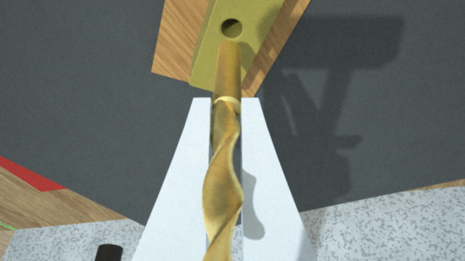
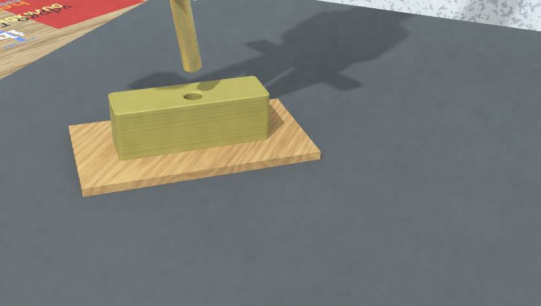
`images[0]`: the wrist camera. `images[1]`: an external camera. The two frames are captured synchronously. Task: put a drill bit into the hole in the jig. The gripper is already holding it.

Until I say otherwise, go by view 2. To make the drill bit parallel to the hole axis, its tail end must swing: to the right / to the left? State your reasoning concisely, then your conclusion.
Leading end at (193, 68)
30 mm back along its center line: (182, 16)
If it were straight, that would be at (190, 13)
The difference has a component of 8.1 px to the left
At about 1.99 px/mm, that's 8.1 / 1.99 = 4.1 mm
Its tail end leans asin(4.1 / 30) = 8° that way, so its leading end points to the right
Answer: right

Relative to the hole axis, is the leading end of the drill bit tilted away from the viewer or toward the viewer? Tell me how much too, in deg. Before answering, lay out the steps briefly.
If it were straight, the drill bit would be seen about 67° from end-on
It's seen about 62° from end-on
Its tail end leans 67 - 62 = 5° toward the viewer, so its leading end points away from the viewer
Answer: 5 degrees away

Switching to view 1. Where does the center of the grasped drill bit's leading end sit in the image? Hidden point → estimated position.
(229, 50)

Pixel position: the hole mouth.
(231, 29)

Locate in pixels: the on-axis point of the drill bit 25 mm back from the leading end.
(227, 80)

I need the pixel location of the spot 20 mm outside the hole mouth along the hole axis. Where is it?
(231, 55)

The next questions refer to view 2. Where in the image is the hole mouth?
(193, 95)

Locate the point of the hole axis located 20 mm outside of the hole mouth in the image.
(191, 60)

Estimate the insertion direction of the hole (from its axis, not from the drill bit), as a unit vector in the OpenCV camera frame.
[-0.02, 0.87, 0.49]

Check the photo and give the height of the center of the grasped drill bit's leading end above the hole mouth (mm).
15.9

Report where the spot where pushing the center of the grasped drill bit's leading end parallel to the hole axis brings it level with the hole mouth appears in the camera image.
(194, 96)

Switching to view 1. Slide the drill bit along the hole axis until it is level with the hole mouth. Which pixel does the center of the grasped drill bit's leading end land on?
(229, 29)

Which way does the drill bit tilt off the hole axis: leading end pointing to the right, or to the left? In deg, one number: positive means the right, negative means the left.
1
